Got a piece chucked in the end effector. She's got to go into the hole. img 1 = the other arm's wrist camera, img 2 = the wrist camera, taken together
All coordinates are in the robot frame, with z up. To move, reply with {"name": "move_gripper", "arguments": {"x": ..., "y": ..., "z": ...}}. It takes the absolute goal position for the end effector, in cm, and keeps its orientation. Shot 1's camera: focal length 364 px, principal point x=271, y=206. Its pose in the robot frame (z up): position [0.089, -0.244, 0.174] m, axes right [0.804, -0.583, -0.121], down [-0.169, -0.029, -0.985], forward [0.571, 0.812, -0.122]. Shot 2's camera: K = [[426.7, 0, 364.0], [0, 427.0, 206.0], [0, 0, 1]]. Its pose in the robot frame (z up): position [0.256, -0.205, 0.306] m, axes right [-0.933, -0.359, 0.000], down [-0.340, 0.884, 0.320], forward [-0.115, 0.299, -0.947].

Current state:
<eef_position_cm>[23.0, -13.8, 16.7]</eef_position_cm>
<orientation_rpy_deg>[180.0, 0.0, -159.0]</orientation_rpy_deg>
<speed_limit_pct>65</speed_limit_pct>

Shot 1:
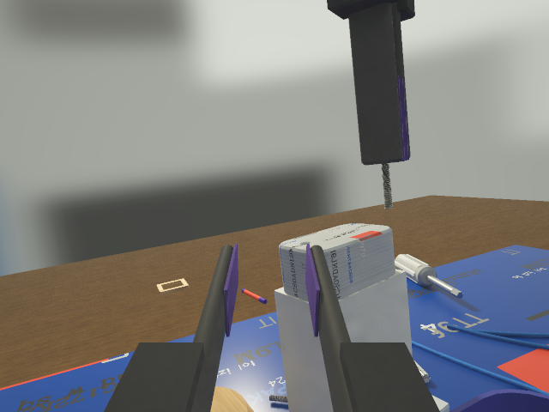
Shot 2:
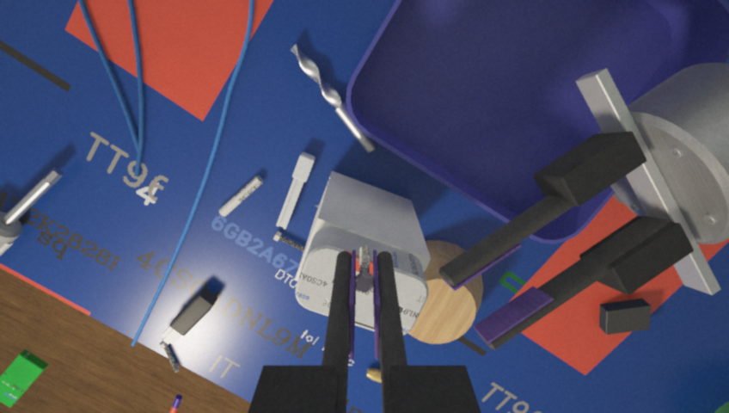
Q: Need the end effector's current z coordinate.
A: 16.7
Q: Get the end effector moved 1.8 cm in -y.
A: {"name": "move_gripper", "arguments": {"x": 23.0, "y": -15.6, "z": 16.7}}
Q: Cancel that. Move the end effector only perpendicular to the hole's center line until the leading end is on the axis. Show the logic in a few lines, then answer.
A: Now at [23.0, -13.8, 16.7]
Move by [-2.8, 2.9, 0.0]
x: 23.0 - 2.8 = 20.2
y: -13.8 + 2.9 = -10.9
z: 16.7 + 0.0 = 16.7
Answer: {"name": "move_gripper", "arguments": {"x": 20.2, "y": -10.9, "z": 16.7}}
